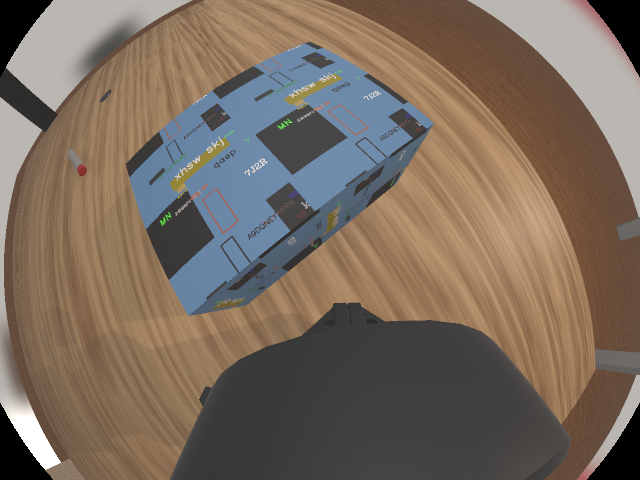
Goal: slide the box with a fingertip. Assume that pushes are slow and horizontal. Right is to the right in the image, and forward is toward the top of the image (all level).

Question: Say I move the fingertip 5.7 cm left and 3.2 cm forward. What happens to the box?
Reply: It slides, and turns clockwise by about 25° (seen from above).

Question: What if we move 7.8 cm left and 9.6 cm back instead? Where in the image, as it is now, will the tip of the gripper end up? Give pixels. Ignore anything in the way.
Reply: (212, 449)
